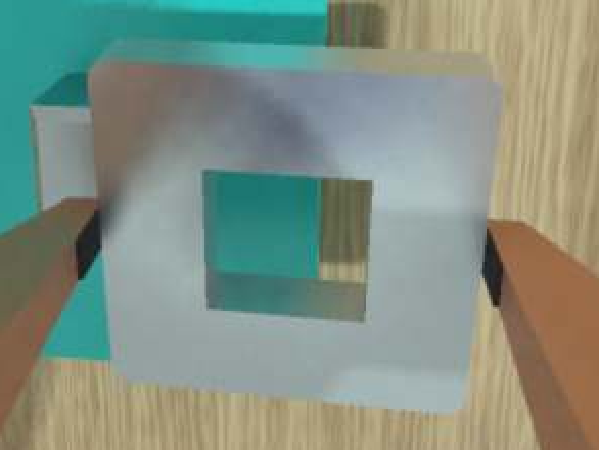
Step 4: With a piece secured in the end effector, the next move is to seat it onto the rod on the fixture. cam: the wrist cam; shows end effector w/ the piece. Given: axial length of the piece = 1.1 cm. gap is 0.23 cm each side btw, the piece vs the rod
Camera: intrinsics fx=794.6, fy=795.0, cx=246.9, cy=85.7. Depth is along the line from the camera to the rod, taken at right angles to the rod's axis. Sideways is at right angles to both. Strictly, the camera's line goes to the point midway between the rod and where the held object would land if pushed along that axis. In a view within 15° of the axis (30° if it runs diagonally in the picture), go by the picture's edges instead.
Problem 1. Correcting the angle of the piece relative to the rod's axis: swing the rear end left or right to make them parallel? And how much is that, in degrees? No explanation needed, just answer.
0°
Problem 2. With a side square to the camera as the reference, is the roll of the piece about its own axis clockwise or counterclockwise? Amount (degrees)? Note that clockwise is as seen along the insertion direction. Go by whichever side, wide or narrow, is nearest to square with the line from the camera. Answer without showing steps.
Counterclockwise, 8°
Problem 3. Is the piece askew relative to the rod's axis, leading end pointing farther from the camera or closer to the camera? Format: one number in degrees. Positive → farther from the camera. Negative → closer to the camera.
-5
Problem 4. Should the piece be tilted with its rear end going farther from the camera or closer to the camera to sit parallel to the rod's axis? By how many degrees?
Closer, 5°
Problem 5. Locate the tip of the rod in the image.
(87,168)
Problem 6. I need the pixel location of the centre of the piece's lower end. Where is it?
(291,212)
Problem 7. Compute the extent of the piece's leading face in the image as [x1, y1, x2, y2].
[107, 36, 494, 371]
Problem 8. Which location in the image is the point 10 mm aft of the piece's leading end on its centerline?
(285,245)
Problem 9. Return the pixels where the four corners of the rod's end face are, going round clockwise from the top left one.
(36,120), (133,124), (137,215), (43,210)
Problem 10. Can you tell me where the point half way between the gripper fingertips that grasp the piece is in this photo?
(289,222)
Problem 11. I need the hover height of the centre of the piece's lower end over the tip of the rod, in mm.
3.6 mm
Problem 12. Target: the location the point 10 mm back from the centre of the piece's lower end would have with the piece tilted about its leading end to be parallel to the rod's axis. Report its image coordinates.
(288,240)
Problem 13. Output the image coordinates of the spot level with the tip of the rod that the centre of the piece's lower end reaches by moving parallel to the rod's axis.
(292,203)
